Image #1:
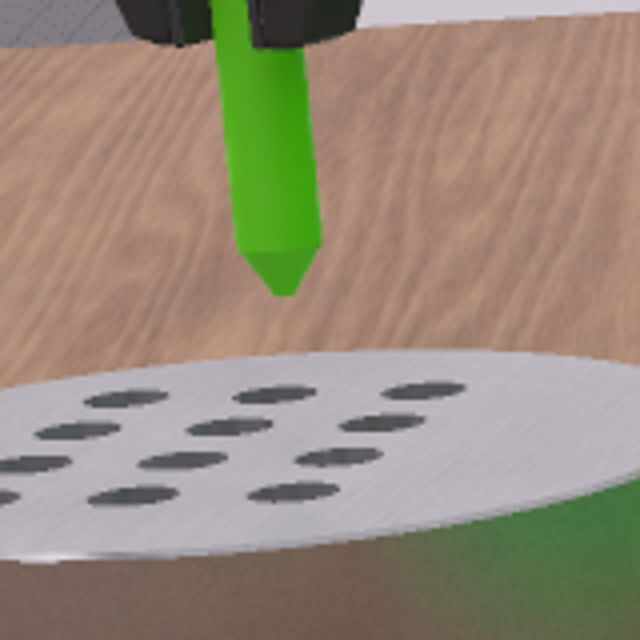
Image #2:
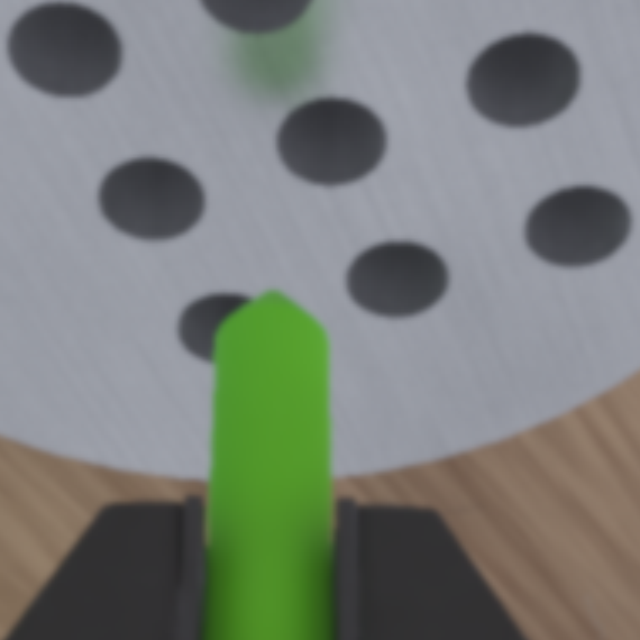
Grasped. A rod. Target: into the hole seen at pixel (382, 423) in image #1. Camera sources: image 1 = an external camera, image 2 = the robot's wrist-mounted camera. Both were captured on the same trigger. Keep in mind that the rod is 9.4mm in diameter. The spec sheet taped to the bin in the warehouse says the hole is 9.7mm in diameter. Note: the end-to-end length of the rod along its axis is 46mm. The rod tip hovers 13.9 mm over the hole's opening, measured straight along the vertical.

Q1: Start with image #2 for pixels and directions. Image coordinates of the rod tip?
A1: (273,298)

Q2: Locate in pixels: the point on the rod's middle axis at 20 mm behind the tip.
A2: (270,475)

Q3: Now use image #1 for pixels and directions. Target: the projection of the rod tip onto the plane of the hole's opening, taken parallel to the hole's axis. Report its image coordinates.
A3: (297,419)

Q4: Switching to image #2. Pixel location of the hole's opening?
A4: (151,200)

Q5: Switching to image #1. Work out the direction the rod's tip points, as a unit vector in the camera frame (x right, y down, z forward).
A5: [0.05, 0.96, 0.28]

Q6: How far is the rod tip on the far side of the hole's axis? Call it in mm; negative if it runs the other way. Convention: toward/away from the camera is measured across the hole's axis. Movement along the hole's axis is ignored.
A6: 6.2

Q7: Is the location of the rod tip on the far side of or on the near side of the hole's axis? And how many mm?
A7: 6.2 mm to the far side

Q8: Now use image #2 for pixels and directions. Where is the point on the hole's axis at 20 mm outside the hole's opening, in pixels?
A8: (139,357)

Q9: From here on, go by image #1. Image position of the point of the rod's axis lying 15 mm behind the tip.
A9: (270,159)

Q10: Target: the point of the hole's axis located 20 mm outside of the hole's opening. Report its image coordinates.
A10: (364,242)

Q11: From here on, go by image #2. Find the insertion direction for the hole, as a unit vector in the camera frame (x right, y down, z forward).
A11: [0.02, -0.75, 0.66]

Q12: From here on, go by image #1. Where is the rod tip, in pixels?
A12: (284,295)

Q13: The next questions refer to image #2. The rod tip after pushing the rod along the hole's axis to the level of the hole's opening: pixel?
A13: (274,192)

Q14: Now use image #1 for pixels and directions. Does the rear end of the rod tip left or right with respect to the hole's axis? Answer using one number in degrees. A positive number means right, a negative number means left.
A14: 0

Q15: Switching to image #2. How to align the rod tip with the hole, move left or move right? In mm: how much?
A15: 10.9 mm left

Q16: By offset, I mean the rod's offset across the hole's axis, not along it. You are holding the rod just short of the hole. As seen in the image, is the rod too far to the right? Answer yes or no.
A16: Yes
